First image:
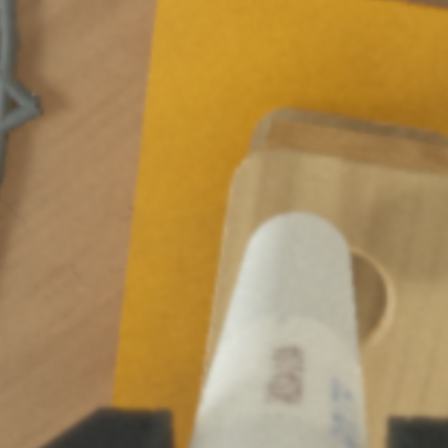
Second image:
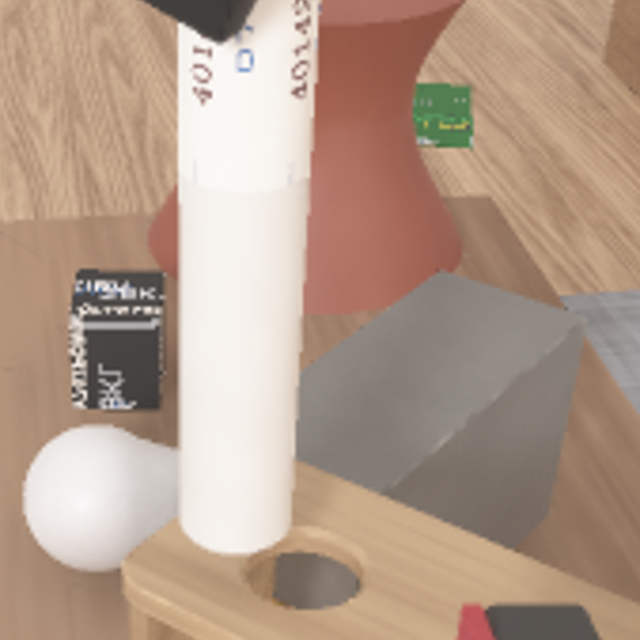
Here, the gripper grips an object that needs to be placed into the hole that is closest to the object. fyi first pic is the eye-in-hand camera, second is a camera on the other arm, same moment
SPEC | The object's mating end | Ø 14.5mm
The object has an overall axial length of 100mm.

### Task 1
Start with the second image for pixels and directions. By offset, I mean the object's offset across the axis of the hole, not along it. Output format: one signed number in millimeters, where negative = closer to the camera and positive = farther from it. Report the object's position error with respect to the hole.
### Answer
-1.4
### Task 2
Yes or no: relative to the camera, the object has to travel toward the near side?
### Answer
No
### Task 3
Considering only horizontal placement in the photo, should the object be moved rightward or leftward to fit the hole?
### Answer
It should be moved rightward.
